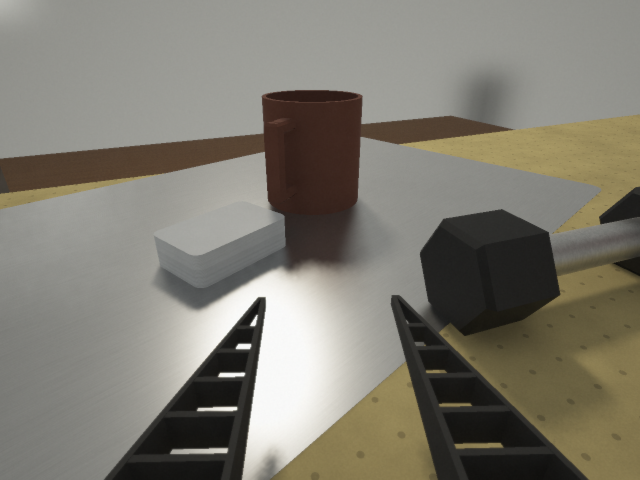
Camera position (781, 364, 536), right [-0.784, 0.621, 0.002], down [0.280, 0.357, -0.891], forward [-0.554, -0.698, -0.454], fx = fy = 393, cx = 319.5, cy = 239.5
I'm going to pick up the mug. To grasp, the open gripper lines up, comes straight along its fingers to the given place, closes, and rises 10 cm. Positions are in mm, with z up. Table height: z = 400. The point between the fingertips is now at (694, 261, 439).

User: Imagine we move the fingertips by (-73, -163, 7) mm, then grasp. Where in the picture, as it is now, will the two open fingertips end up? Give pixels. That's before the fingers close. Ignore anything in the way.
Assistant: (237, 164) and (302, 164)

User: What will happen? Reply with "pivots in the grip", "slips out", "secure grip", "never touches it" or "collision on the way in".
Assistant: secure grip
